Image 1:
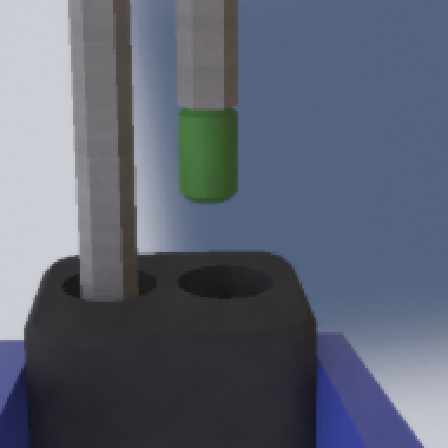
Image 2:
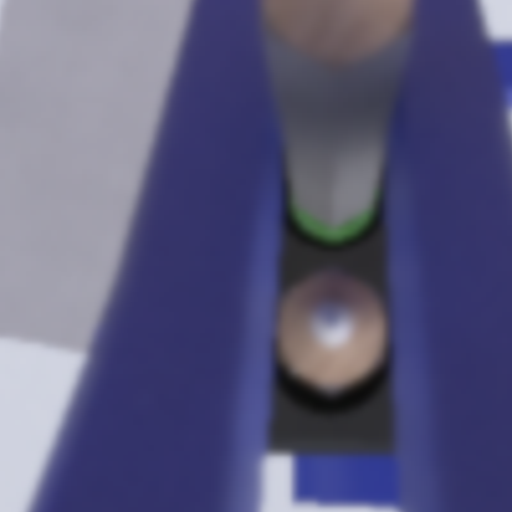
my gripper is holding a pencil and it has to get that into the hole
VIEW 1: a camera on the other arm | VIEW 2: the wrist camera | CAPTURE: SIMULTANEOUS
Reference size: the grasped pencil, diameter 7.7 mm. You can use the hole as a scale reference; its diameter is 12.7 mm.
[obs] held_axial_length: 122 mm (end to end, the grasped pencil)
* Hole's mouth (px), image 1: (225, 281)
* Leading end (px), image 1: (208, 198)
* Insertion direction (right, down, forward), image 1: [0.02, 0.97, 0.23]
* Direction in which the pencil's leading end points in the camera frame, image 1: [0.02, 0.97, 0.23]
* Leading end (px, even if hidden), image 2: (333, 196)
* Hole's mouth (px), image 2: (332, 184)
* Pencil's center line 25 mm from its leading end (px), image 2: (333, 170)
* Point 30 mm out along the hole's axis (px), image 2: (333, 153)
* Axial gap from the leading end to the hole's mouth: 11.5 mm
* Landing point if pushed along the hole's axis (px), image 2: (333, 206)
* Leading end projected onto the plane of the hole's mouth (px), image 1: (209, 282)

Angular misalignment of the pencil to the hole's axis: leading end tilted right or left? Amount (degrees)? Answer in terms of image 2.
0°
